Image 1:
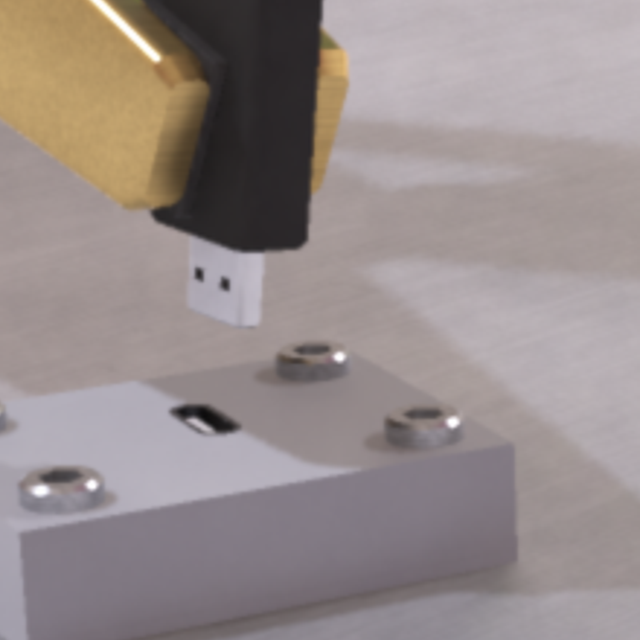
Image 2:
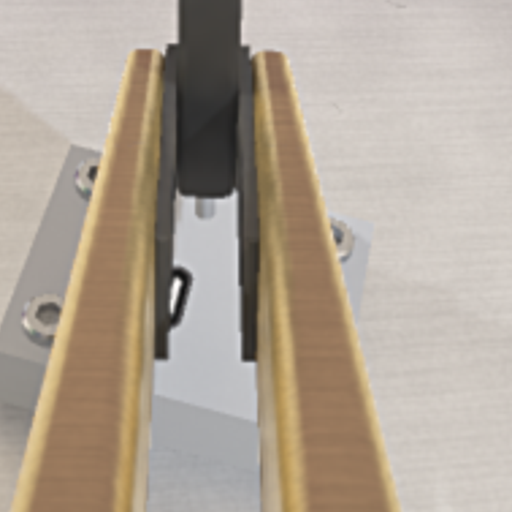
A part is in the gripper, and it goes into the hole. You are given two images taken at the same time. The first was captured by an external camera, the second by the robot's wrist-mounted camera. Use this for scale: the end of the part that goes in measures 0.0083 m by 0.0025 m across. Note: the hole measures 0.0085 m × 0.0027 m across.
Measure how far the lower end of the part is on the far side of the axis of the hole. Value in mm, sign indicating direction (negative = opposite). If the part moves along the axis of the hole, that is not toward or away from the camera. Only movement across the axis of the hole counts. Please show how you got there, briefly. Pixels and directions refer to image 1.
Image 1: lower end at (222, 317), hole at (205, 419)
Image 2: lower end at (205, 195), hole at (172, 297)
Let g be the gap along the axis, d the offset away from image 1's camera, and s the offset to the right in image 1
s ≈ 1.9 mm
In image 1 it looks 8.2 mm out along the axis: 0.96 g + 0.29 d = 8.2
In image 2 it looks 12.8 mm out along the axis: 0.59 g - 0.73 d + 0.36 s = 12.8
Solving: g = 10.9 mm, d = -7.8 mm
So: -7.8
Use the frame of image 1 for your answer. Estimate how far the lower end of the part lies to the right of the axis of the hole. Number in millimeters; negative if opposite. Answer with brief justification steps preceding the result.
Lower end at (222, 317), hole at (205, 419)
Gap along the axis ≈ 11.0 mm
Pushed straight in, it lands at (230, 445)
Its miss has a component of 23.6 px to the right
Scale that way ≈ 12.23 px/mm
Offset = 23.6 / 12.23 = 1.9 mm
So: 1.9
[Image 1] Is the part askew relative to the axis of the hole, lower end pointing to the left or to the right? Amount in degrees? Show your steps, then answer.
Lower end at (222, 317)
20 mm back along its center line: (237, 76)
If it were straight, that would be at (208, 77)
The difference has a component of 28.4 px to the right
At about 12.73 px/mm, that's 28.4 / 12.73 = 2.2 mm
Its top leans asin(2.2 / 20) = 6° that way, so its lower end points to the left
So: Left, 6 degrees
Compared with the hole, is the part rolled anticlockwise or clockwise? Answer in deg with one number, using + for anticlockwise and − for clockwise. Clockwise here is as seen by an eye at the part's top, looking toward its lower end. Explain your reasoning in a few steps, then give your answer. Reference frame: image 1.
Across its lower end, its midline runs from (209, 318) to (235, 316)
Matched to the hole, that would run from (208, 318) to (237, 317)
So it's rolled about 12° anticlockwise
So: 12
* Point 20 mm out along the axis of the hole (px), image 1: (191, 189)
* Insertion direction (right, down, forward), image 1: [-0.01, 0.95, 0.31]
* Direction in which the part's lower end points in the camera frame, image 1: [-0.11, 0.96, 0.25]
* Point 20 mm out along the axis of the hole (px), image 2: (191, 194)
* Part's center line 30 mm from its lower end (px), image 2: (209, 14)
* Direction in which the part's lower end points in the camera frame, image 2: [-0.01, 0.78, 0.63]
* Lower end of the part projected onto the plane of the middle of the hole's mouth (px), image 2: (194, 249)
